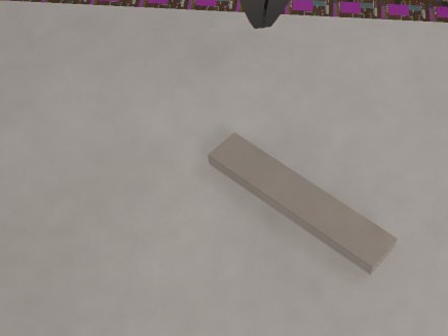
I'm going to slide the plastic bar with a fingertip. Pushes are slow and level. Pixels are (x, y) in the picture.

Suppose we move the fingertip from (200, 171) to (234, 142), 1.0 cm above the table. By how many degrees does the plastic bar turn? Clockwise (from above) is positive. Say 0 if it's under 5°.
17
